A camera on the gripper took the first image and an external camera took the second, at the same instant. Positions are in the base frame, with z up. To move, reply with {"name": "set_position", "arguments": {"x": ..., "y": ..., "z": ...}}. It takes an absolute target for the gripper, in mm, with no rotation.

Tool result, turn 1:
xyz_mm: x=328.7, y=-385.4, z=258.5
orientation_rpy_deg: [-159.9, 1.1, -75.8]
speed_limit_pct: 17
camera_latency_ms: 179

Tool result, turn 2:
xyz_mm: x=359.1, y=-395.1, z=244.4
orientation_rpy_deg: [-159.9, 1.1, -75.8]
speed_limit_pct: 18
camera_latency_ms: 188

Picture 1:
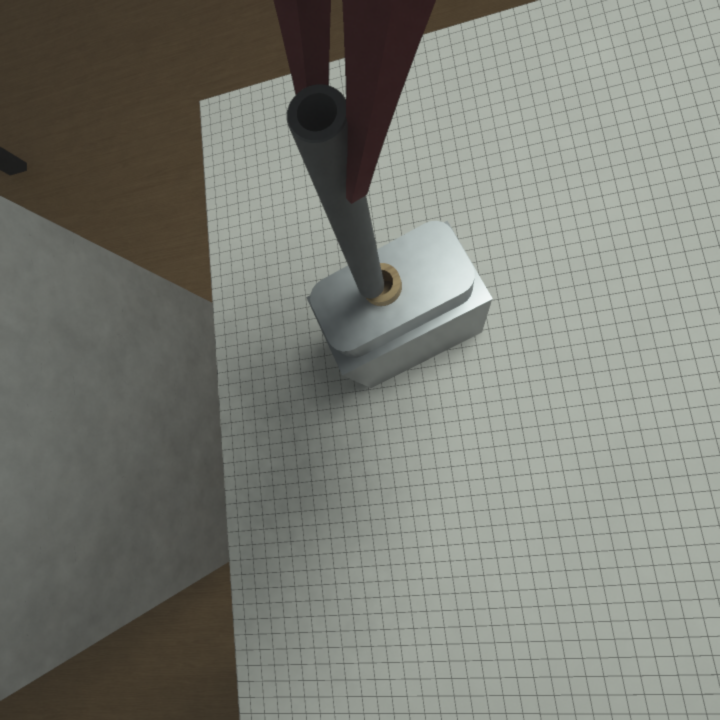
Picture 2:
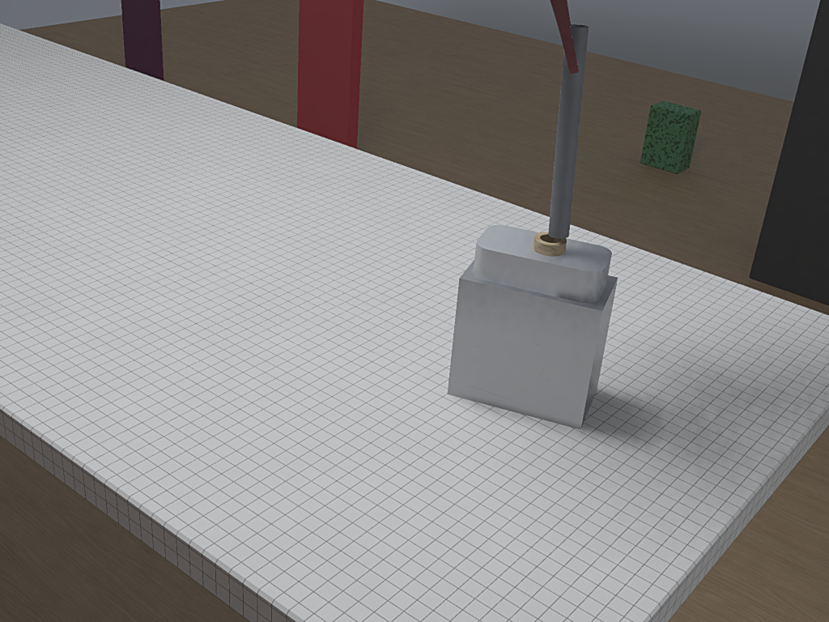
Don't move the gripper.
{"name": "set_position", "arguments": {"x": 359.1, "y": -395.1, "z": 244.4}}

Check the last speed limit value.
18%
